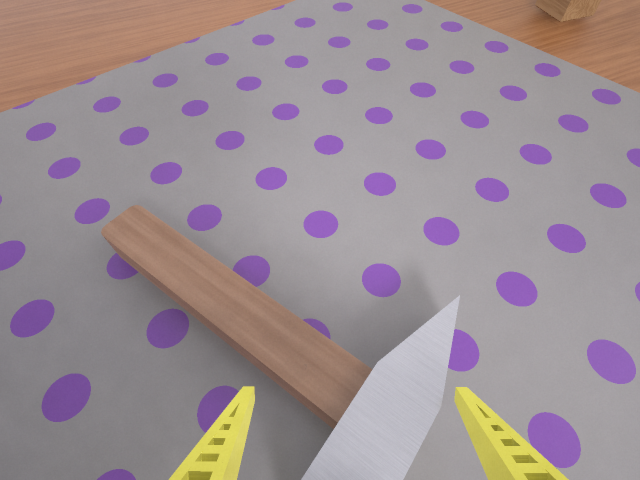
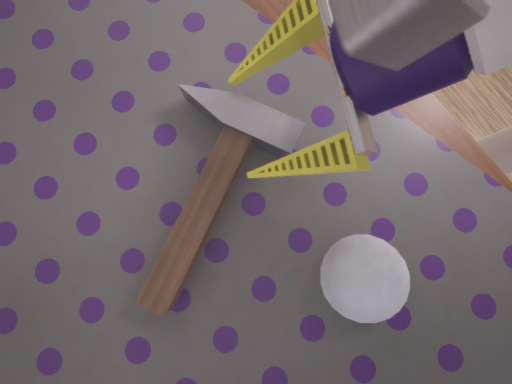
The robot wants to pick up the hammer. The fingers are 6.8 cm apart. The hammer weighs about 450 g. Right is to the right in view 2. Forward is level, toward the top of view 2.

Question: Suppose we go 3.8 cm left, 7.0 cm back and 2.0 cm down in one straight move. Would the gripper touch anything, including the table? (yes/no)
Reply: yes
